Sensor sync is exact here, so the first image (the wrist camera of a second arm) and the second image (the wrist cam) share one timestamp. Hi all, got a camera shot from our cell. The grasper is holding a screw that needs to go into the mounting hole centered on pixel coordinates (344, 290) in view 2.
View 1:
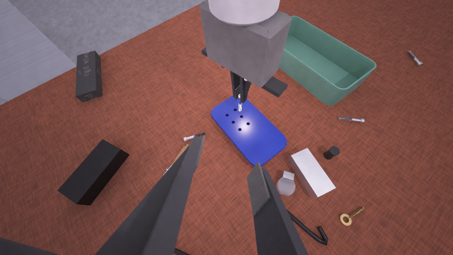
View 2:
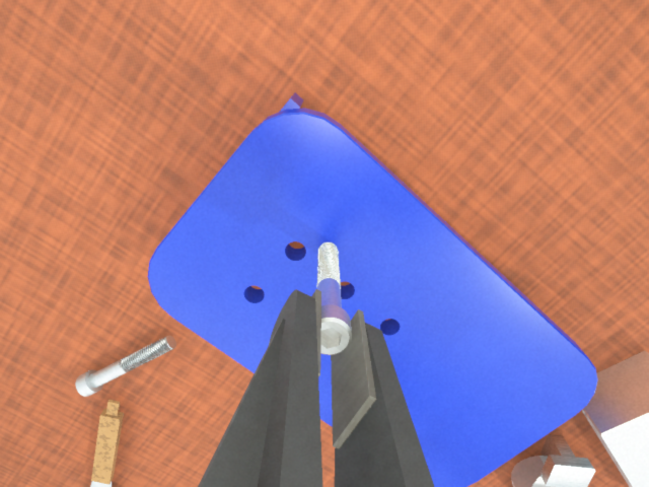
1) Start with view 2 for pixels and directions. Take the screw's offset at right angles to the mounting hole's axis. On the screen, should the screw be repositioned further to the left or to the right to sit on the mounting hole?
It should be repositioned further to the right.
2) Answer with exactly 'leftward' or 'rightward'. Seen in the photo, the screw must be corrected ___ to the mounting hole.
rightward
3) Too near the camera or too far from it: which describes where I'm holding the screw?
Too near the camera.
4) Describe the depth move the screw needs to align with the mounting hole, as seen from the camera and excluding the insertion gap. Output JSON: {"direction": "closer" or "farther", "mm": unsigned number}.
{"direction": "farther", "mm": 12}
